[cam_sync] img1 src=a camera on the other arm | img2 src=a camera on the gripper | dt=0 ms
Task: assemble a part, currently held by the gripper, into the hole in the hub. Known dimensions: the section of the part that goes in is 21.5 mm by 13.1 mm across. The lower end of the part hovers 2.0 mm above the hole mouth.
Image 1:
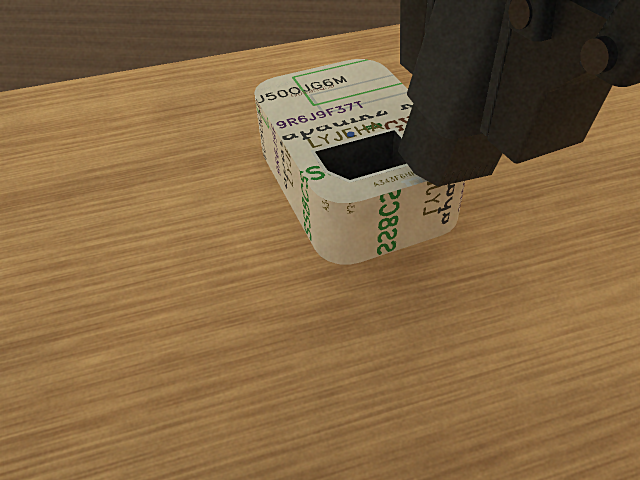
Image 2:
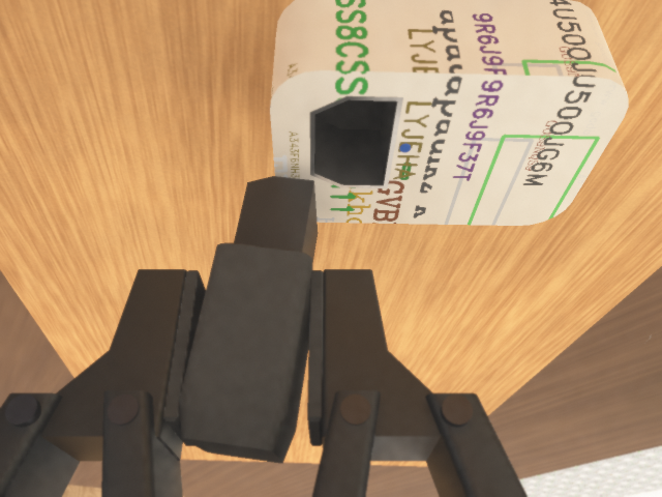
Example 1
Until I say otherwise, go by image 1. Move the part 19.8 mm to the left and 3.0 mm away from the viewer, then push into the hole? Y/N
No. Tilt the part's tail end 11° to the left and 2° away from the viewer, pivoting on its tip. Then make that move, and slide it straight in.
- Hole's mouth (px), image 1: (366, 155)
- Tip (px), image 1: (449, 162)
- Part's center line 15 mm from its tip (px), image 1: (472, 109)
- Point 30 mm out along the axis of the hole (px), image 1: (370, 38)
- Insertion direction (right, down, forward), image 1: [0.04, 0.70, 0.71]
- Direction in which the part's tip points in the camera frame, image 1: [-0.14, 0.64, 0.75]
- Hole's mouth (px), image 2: (352, 146)
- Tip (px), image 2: (284, 204)
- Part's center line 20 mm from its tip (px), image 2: (266, 296)
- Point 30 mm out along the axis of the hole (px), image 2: (356, 289)
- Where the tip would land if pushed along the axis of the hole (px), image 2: (285, 196)
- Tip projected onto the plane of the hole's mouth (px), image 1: (448, 169)

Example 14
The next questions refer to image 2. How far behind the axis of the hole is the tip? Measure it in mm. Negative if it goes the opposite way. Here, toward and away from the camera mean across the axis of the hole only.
15.3
